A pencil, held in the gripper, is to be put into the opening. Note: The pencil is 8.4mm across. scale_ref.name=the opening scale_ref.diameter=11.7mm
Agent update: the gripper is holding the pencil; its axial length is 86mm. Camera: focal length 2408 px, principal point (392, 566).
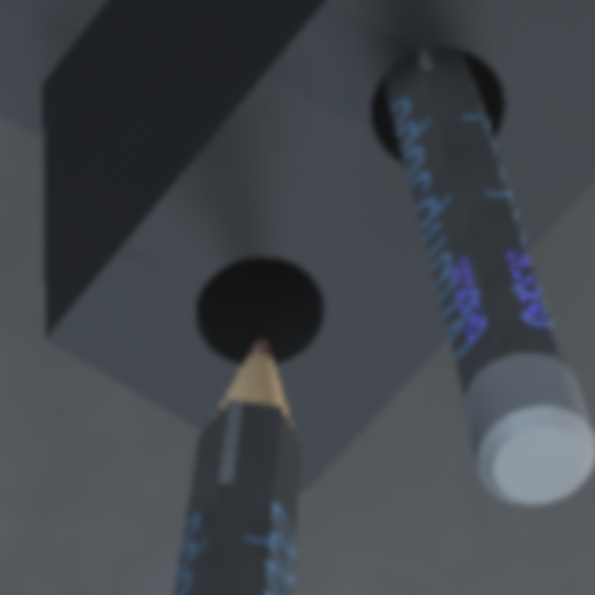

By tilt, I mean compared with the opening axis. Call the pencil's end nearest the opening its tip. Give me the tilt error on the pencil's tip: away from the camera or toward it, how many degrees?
Away from the camera, 9°
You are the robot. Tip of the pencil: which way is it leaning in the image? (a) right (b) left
a
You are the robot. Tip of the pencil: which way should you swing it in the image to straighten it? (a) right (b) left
b
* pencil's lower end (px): (261, 343)
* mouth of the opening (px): (260, 312)
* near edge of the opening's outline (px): (252, 257)
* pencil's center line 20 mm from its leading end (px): (250, 445)
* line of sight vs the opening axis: 32°
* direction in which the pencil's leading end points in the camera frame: [0.00, -0.49, 0.87]
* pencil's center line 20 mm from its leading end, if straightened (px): (280, 476)
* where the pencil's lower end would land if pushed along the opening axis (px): (256, 306)
